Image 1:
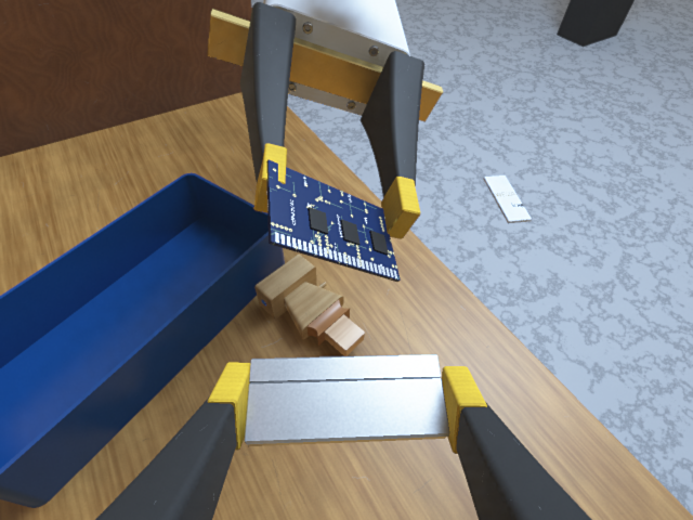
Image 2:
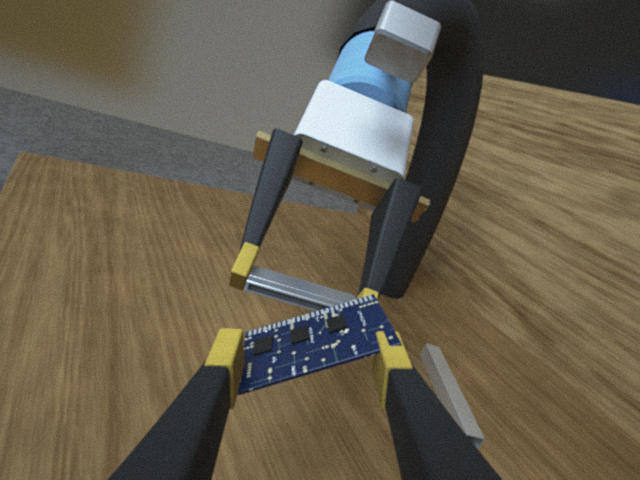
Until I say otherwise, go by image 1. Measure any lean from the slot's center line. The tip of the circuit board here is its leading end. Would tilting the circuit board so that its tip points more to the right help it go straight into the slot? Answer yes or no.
no
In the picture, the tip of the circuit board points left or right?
right
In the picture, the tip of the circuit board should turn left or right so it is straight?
left
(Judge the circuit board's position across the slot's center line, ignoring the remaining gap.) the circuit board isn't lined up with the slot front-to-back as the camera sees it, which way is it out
forward, toward the camera
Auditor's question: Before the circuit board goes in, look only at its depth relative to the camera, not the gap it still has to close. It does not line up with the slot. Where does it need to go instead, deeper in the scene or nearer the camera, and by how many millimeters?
Deeper in the scene, 8.8 mm
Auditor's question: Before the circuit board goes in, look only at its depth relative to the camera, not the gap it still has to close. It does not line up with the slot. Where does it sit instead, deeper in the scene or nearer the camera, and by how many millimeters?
Nearer the camera, 8.8 mm
